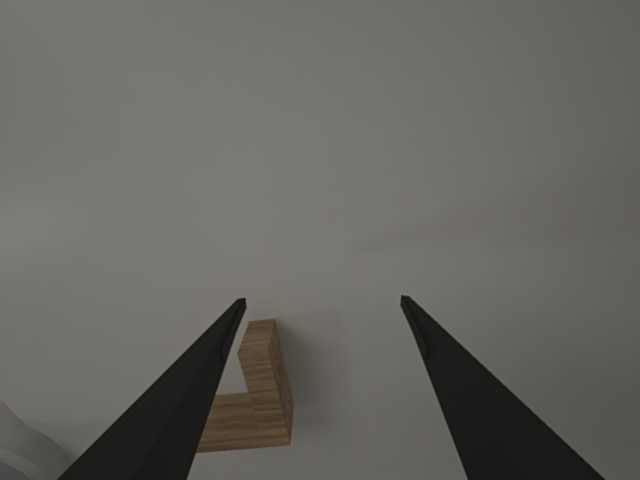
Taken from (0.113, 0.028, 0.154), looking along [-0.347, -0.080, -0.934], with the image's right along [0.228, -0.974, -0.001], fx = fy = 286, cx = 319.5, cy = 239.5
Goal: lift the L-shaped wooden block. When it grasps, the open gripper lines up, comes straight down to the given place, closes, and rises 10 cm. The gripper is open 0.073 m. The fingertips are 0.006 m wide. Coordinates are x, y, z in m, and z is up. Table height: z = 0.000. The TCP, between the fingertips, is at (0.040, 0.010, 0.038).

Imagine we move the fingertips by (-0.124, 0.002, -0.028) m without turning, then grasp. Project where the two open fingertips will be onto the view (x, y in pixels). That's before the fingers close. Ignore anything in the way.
(229, 424) and (331, 423)

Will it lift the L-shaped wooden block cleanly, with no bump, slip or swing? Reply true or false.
false

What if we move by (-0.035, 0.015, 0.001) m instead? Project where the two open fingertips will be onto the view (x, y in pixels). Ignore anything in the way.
(206, 354) and (349, 352)
